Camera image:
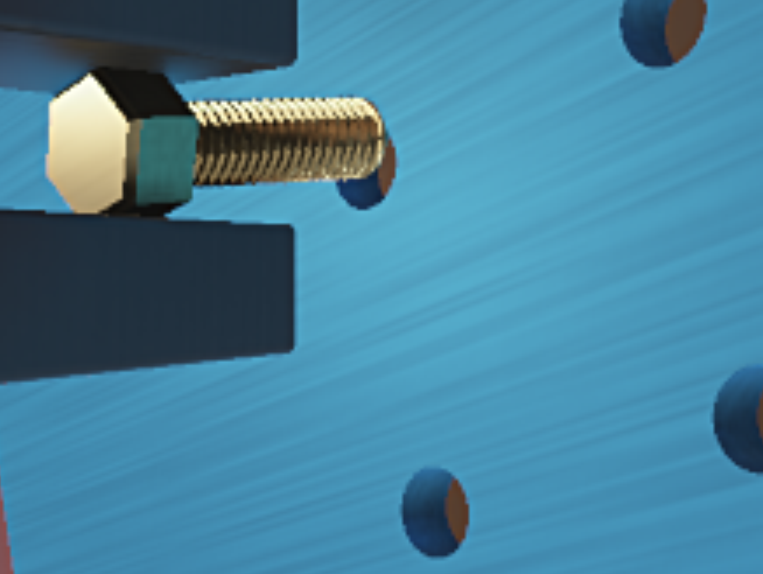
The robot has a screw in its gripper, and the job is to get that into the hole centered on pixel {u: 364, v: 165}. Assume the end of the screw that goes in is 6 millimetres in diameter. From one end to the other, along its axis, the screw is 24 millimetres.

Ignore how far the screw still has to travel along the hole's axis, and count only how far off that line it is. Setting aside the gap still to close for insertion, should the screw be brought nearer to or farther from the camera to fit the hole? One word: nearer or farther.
farther

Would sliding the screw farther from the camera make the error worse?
No

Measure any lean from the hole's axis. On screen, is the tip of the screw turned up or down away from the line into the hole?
up

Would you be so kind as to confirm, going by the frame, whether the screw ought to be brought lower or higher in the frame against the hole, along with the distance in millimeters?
Lower, 2.1 mm

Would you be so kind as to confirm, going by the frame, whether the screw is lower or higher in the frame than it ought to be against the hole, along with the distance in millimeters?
Higher, 2.1 mm

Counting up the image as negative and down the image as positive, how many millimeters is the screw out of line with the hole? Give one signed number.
-2.1 mm
